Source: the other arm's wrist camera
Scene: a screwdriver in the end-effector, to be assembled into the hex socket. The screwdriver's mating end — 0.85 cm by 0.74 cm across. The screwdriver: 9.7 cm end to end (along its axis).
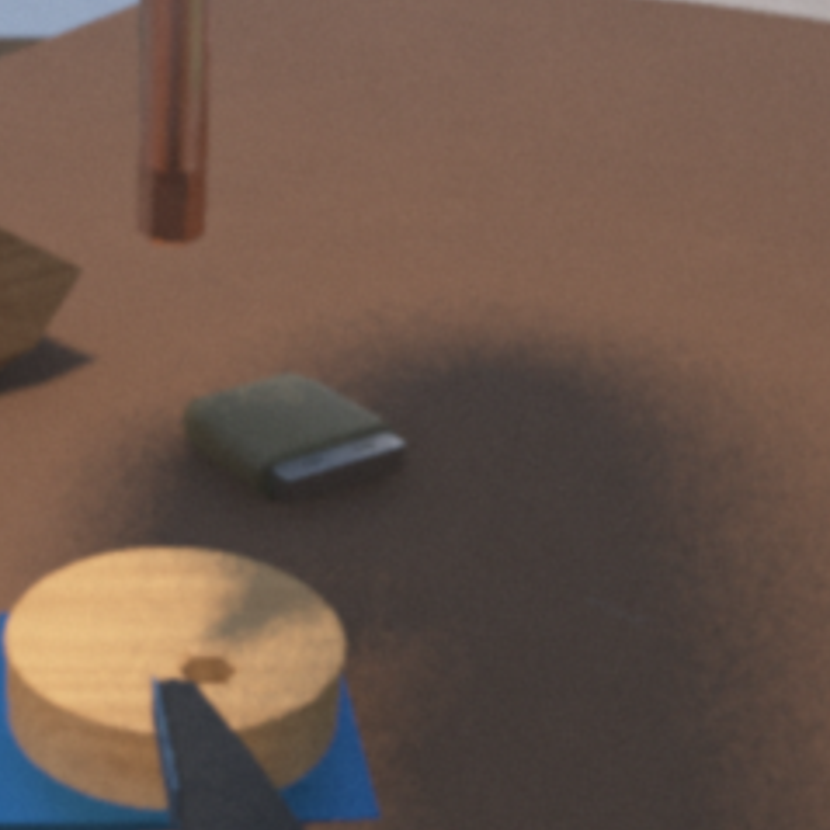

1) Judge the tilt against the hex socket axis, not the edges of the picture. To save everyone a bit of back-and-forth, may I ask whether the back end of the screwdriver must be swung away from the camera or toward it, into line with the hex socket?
Away
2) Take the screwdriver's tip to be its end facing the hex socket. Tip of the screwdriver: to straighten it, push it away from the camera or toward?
Toward
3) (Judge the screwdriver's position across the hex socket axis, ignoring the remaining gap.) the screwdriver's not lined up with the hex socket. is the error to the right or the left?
to the left
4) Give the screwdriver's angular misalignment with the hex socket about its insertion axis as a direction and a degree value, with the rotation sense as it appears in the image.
clockwise 9.1 deg
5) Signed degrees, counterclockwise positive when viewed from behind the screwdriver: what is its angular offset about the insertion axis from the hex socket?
-9.1
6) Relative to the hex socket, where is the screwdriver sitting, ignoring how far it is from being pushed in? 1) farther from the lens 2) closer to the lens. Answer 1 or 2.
2
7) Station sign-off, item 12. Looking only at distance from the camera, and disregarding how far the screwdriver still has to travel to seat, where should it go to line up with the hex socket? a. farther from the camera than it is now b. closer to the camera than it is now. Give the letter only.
a
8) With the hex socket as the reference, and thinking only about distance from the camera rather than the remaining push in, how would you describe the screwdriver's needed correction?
Further from the camera
